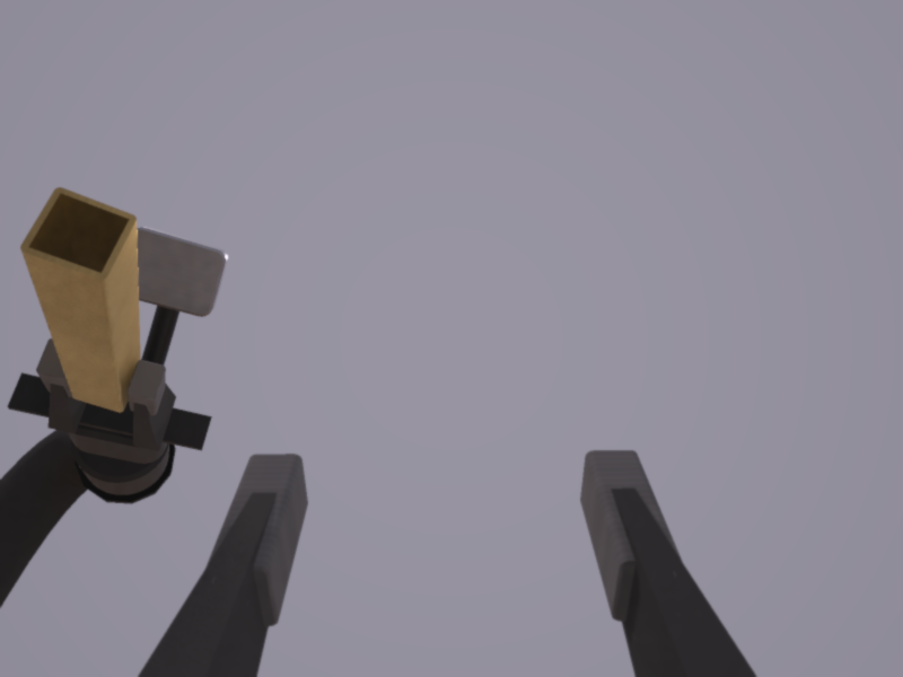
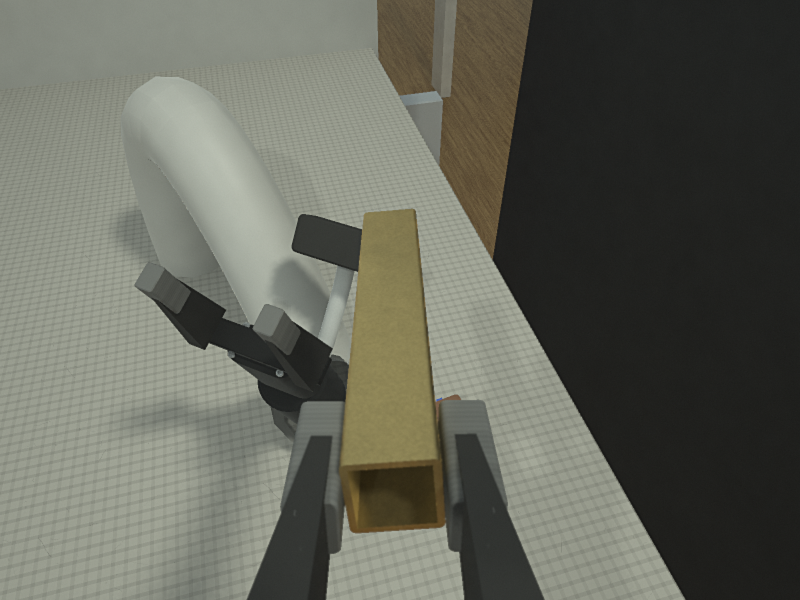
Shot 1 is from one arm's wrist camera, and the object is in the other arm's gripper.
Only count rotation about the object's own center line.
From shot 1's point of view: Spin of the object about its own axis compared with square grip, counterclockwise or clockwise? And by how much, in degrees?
5° clockwise

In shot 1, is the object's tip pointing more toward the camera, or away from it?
Toward

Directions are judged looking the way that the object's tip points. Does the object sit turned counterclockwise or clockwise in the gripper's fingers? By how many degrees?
5° counterclockwise

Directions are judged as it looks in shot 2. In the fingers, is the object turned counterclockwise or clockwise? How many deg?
5° counterclockwise
